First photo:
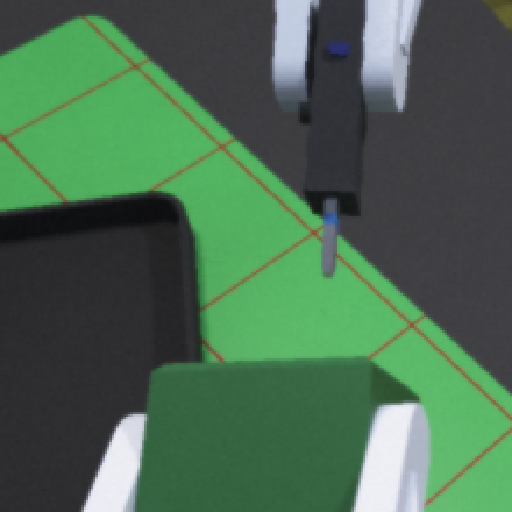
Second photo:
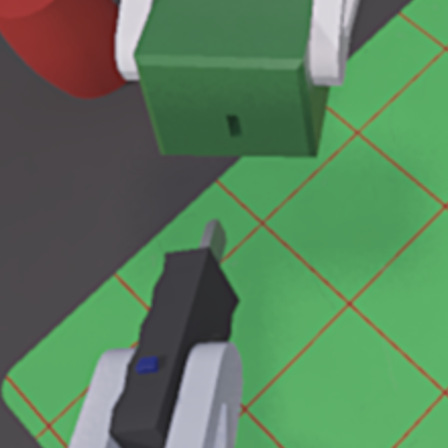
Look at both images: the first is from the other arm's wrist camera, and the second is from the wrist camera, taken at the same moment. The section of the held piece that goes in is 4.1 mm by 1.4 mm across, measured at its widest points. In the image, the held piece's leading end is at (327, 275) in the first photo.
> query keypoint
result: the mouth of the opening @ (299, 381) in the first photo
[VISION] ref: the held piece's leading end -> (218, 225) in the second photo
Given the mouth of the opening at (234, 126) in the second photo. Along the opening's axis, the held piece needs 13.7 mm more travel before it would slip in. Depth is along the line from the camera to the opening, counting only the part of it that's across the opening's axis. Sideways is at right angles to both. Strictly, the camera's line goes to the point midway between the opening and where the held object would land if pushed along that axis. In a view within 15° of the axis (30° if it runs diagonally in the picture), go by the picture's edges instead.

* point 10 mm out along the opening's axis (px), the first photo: (306, 294)
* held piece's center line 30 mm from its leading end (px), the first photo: (344, 43)
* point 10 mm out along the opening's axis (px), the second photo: (220, 179)
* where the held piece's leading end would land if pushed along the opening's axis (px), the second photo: (237, 152)
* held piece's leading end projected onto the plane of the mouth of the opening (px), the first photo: (318, 390)
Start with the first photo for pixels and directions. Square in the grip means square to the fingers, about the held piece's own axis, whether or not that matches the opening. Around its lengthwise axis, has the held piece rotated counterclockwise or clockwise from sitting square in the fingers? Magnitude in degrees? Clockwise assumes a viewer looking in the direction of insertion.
counterclockwise, 7°
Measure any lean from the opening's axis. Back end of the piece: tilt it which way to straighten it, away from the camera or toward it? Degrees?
Away from the camera, 3°
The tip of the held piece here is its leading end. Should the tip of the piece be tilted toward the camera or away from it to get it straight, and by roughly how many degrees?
Toward the camera, 3°
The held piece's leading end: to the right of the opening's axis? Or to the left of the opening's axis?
right
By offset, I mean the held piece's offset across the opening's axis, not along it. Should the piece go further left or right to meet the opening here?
left
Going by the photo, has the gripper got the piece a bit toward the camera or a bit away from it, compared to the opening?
A bit away from the camera, 4.9 mm.
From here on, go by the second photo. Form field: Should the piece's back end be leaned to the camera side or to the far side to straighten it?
The back end should be leaned 3° to the far side.
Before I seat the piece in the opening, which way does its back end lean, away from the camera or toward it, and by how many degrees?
Toward the camera, by 3 degrees.
